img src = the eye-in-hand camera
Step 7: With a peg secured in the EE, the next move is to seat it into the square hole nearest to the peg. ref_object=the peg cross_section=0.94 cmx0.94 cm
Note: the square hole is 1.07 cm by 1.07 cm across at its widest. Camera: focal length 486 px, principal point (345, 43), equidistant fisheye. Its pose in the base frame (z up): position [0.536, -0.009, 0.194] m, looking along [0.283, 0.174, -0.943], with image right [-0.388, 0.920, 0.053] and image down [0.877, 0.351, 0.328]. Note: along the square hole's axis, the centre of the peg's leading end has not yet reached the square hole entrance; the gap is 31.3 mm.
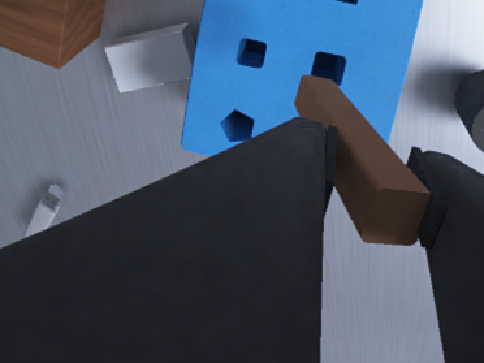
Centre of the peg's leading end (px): (314, 94)
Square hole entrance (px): (328, 69)
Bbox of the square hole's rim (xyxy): [308, 50, 347, 88]
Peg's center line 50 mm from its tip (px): (370, 179)
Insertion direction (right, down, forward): [-0.10, -0.15, 0.98]
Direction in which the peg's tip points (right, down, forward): [-0.25, -0.19, 0.95]
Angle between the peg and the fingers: 15.3°
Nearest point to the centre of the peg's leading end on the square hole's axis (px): (335, 92)
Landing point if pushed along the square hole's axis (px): (311, 70)
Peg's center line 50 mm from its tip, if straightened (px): (325, 168)

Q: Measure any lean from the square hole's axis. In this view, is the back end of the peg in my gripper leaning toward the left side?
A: No

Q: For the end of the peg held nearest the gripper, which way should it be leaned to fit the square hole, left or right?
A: left

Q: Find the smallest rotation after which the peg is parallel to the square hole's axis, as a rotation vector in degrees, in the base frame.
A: [9, 1, 2]

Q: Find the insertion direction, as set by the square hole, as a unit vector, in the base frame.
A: [0.19, 0.03, -0.98]

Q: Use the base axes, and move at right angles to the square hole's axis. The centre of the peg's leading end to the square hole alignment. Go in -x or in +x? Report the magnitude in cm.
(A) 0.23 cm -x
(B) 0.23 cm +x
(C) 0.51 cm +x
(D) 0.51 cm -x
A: A

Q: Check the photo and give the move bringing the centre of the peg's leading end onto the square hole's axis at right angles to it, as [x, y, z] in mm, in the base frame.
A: [-2.3, 5.2, -0.3]

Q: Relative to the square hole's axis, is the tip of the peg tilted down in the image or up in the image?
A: Up

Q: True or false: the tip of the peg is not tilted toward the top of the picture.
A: False

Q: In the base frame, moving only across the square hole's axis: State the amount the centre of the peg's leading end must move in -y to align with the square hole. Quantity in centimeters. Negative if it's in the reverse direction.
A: -0.52
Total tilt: 9.4°
